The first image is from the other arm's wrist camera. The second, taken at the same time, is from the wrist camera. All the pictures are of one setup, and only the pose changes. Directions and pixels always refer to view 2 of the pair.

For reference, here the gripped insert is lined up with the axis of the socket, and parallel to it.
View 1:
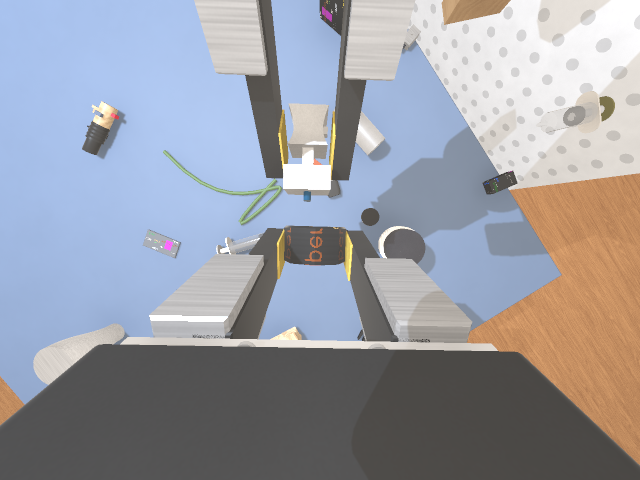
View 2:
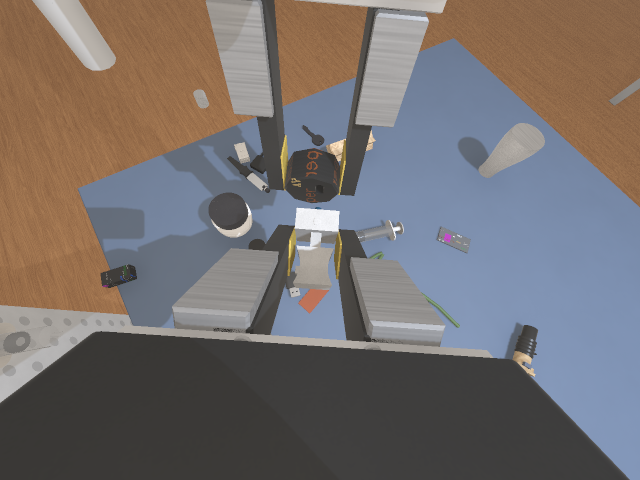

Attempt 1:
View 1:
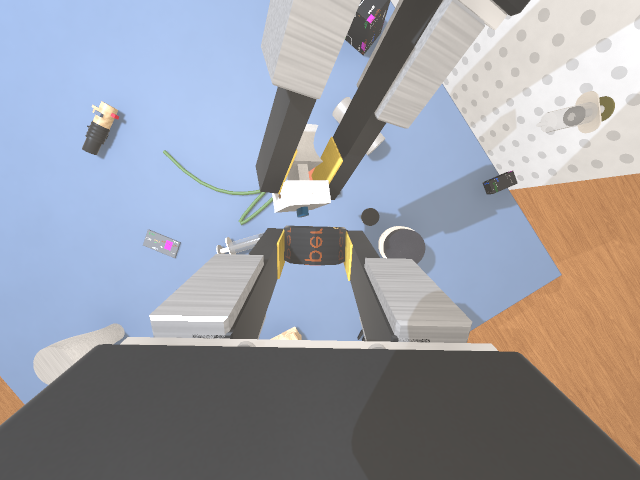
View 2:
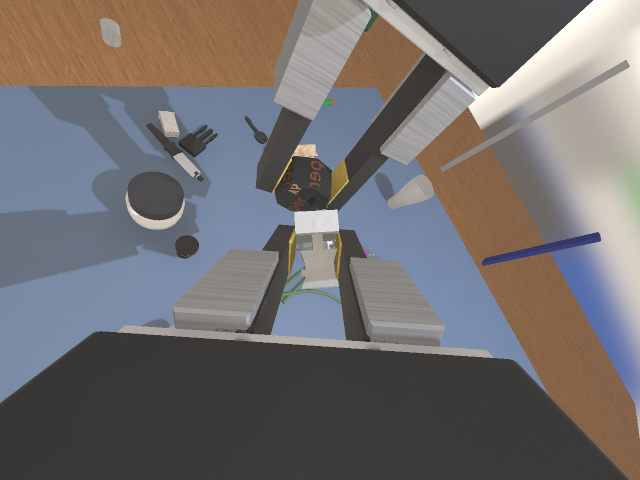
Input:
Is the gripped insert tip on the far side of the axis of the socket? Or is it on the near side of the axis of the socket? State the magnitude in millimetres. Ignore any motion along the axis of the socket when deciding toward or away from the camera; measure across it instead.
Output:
1 mm to the far side
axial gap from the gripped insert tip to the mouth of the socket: 6 mm

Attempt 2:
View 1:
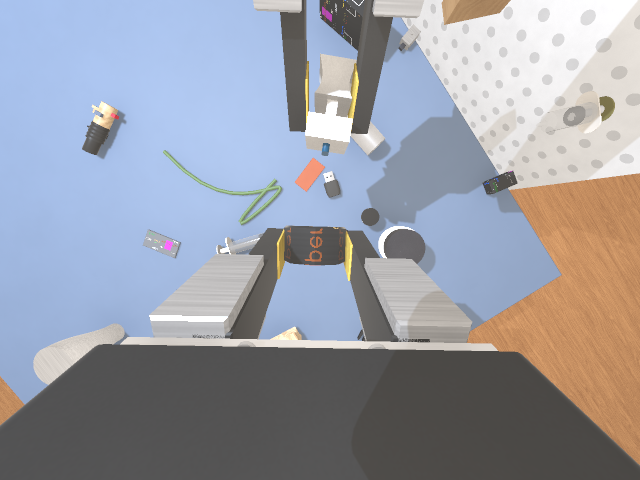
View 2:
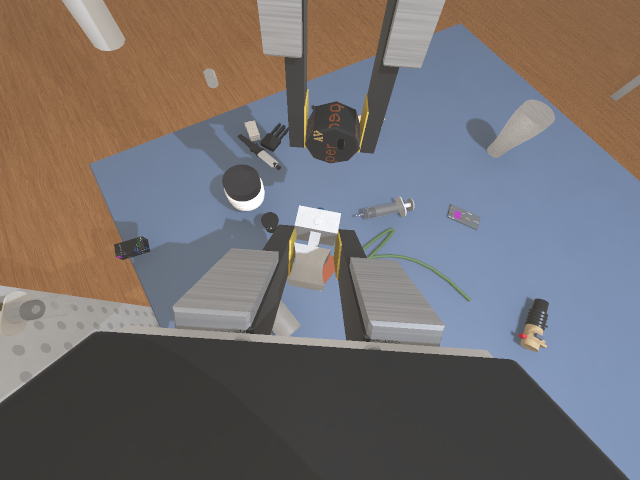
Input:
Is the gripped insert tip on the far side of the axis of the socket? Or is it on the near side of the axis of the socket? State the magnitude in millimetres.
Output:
9 mm to the far side
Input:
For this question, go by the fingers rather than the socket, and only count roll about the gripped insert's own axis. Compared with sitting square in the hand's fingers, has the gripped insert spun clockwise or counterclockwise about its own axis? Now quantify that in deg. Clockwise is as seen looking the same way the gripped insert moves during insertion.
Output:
0 degrees
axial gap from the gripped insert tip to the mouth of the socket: 51 mm

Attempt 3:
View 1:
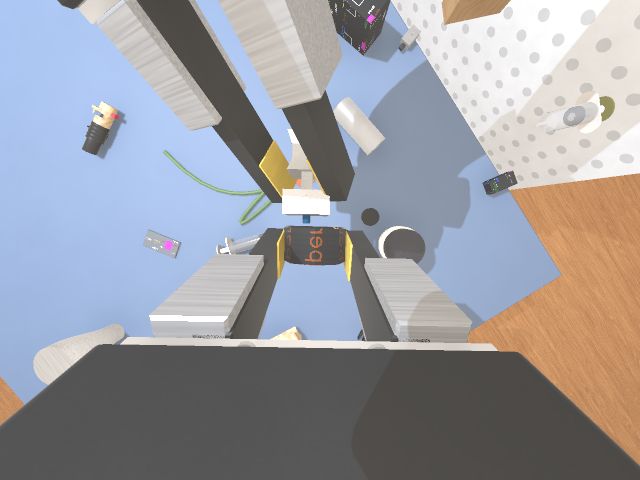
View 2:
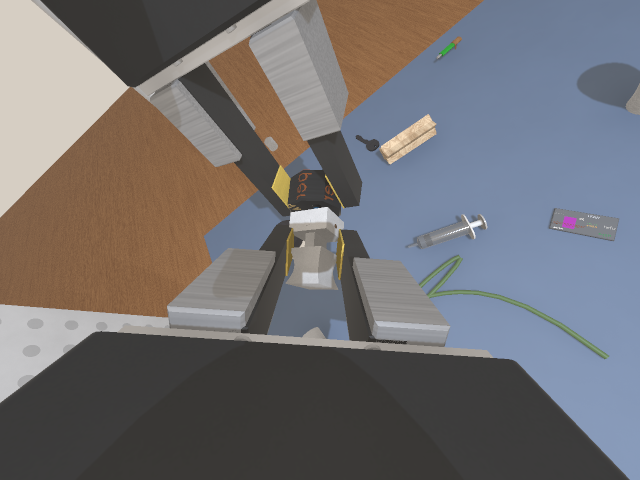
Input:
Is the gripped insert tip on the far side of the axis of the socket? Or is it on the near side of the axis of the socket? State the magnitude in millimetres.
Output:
1 mm to the near side
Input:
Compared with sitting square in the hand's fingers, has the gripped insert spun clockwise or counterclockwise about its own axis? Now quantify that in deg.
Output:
29 degrees counterclockwise
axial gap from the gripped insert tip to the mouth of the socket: 2 mm
